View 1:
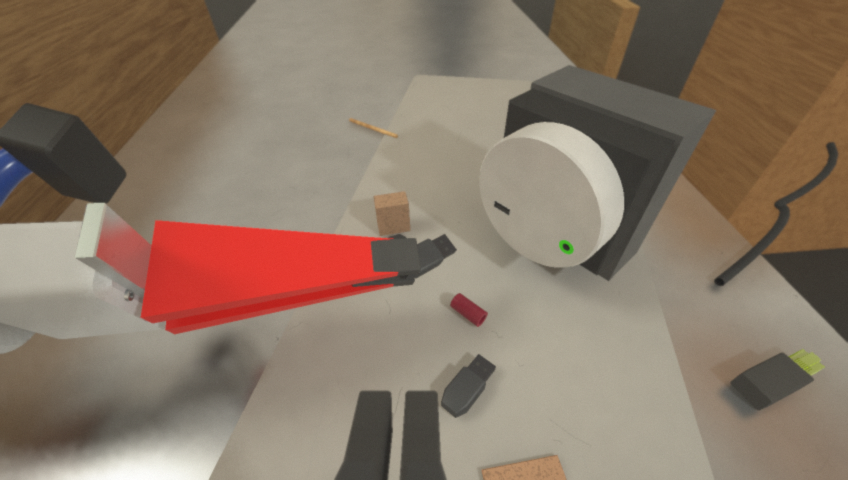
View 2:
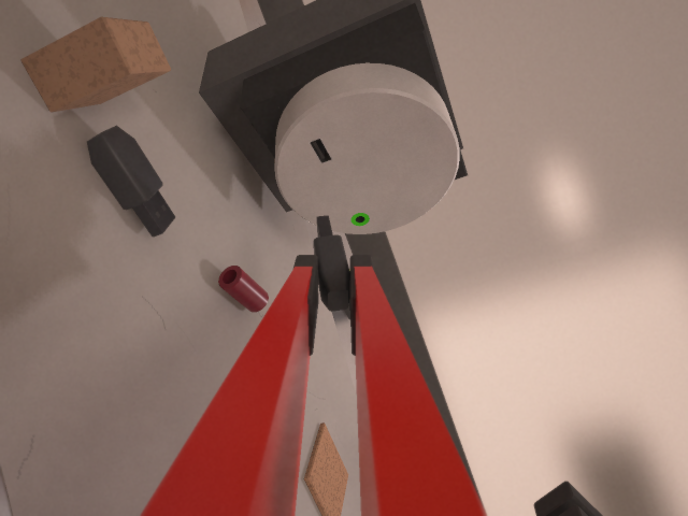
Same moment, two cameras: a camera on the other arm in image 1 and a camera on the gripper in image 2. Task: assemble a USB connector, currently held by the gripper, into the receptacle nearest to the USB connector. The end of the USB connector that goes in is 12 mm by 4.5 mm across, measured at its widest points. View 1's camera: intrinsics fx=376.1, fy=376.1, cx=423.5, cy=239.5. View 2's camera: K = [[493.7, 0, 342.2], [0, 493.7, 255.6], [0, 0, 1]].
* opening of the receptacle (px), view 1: (501, 207)
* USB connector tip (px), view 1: (449, 243)
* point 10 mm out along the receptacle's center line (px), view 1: (491, 215)
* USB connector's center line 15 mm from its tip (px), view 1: (430, 253)
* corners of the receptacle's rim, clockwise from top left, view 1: (494, 200), (510, 209), (509, 215), (493, 206)
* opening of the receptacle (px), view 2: (320, 151)
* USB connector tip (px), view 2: (323, 227)
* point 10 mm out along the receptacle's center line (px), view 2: (321, 166)
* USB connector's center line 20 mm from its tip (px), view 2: (331, 266)
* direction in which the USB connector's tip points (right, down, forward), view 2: [-0.17, -0.71, 0.68]
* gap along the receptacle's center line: 45.4 mm
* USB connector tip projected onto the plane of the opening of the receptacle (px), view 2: (319, 151)
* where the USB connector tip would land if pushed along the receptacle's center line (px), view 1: (501, 208)
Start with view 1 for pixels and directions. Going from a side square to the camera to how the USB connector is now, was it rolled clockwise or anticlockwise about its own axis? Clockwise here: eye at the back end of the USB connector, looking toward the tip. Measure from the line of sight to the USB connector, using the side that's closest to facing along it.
anticlockwise
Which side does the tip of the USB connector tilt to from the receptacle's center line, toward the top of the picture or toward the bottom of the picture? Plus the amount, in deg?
down, 4.8 degrees
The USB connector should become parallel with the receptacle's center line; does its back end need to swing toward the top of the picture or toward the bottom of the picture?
down
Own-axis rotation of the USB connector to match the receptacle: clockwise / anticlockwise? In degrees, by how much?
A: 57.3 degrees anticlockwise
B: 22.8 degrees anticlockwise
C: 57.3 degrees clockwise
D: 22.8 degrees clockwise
B
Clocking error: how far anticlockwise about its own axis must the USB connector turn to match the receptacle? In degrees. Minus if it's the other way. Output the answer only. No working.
22.8
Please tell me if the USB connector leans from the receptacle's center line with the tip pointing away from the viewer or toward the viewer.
away
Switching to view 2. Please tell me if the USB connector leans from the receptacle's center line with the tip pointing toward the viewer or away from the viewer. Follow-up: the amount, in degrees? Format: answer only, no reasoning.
away, 3.6 degrees
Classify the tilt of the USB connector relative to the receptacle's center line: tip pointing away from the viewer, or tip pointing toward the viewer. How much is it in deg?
away, 3.6 degrees
